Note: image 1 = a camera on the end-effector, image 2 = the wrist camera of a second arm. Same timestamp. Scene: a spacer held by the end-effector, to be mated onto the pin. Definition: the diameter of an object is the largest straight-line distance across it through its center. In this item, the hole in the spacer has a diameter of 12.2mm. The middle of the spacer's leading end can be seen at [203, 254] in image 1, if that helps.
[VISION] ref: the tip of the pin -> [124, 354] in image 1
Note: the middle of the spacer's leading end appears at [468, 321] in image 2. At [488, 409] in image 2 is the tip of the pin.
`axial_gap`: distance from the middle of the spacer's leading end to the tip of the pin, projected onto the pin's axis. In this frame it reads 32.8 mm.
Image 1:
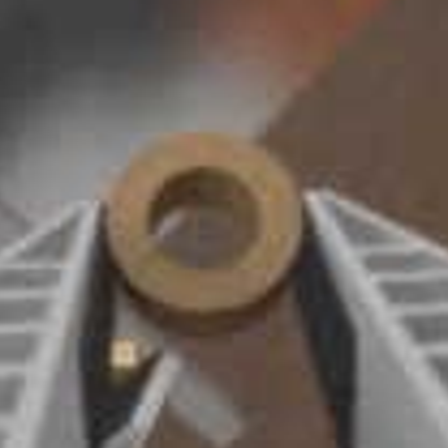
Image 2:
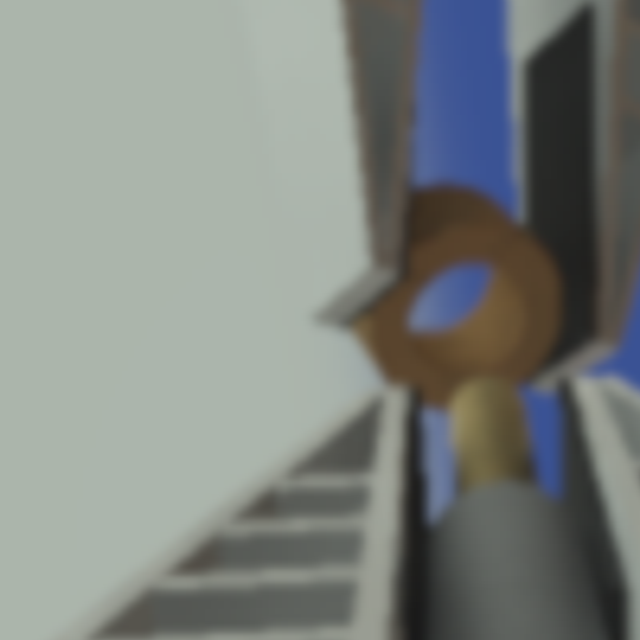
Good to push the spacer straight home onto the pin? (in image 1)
Not yet. Swing the spacer's back end 20° right and 4° up in the image, pivoting on its leading end. Then slide it straight on.
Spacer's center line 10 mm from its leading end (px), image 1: [204, 221]
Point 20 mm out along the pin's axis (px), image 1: [171, 303]
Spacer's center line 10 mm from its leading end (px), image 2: [437, 281]
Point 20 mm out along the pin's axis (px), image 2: [481, 345]
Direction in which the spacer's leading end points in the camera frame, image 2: [0.34, 0.53, -0.77]
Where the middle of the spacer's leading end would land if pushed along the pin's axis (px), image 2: [477, 421]
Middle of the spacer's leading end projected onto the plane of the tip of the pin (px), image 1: [121, 345]
